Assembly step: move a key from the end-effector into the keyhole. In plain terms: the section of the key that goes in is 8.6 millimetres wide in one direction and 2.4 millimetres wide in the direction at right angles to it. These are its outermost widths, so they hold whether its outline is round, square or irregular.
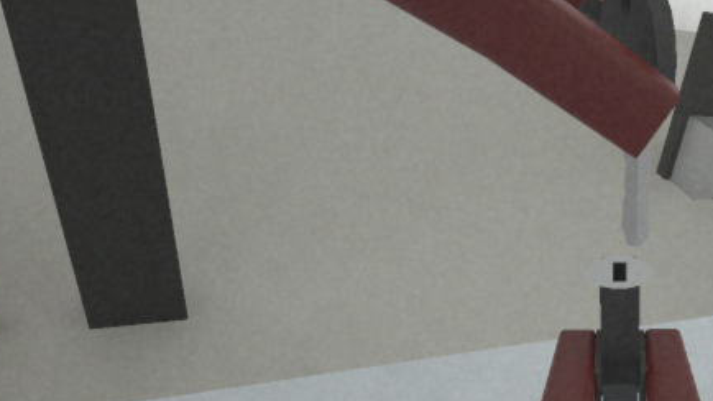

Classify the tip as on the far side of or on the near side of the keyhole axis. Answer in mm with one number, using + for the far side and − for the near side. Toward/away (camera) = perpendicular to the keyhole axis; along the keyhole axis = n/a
-3.8
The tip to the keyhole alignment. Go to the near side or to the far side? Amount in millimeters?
3.8 mm to the far side
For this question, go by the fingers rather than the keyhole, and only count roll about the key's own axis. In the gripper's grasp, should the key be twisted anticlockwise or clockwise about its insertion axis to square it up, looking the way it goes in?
Clockwise
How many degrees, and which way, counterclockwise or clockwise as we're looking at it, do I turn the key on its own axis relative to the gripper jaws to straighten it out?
23 degrees clockwise
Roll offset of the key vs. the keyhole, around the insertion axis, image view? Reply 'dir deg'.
ccw 23
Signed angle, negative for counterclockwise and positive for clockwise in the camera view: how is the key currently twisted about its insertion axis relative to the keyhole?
-23°
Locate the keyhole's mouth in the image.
[619, 272]
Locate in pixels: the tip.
[634, 243]
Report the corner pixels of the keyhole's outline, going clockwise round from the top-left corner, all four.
[612, 262], [626, 262], [626, 282], [612, 282]
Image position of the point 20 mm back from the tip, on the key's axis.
[634, 144]
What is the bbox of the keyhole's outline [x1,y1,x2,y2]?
[612, 262, 626, 282]
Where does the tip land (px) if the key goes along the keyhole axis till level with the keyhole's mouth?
[633, 280]
